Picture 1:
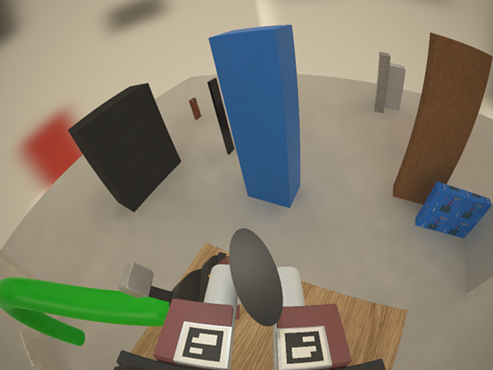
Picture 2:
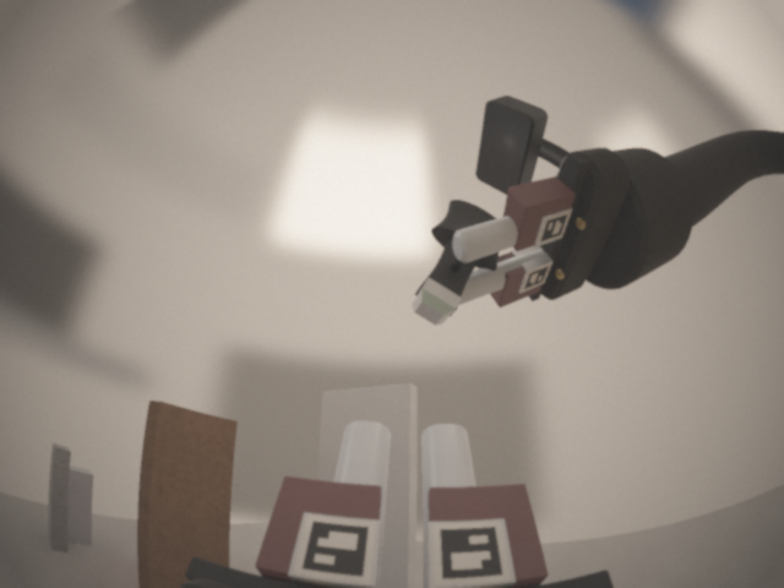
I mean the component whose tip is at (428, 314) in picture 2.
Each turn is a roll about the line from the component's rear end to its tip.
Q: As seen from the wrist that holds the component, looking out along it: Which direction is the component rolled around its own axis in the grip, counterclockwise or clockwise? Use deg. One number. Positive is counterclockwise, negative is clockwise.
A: 19
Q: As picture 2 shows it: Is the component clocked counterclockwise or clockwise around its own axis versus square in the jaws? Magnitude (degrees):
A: Clockwise, 19°
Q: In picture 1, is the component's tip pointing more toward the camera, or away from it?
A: Away
